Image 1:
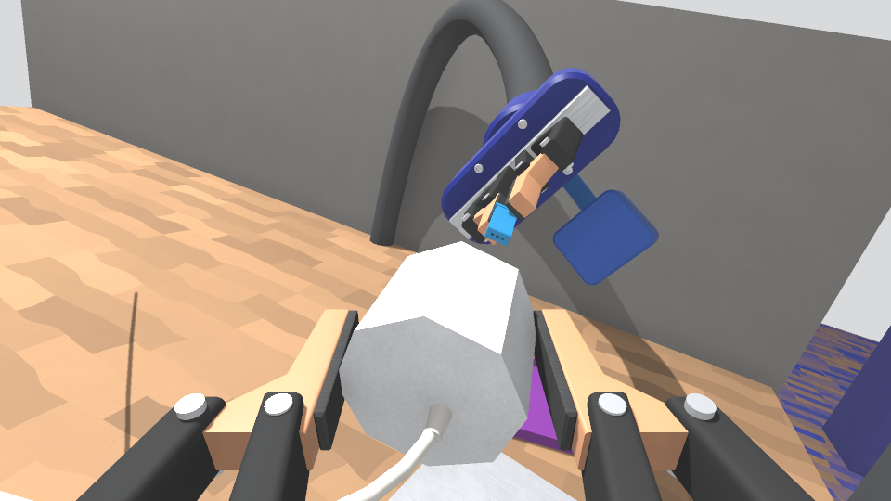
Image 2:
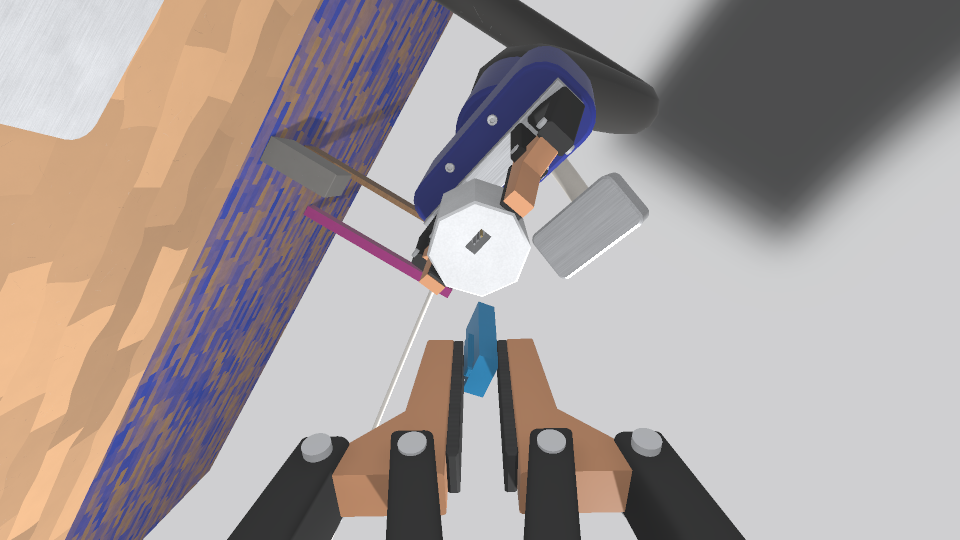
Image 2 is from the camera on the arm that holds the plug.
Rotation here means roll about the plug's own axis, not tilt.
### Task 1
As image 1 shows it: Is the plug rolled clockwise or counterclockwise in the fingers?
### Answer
Counterclockwise
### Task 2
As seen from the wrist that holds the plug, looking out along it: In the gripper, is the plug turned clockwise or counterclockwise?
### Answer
Clockwise
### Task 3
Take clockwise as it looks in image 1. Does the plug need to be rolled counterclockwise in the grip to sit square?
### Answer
No
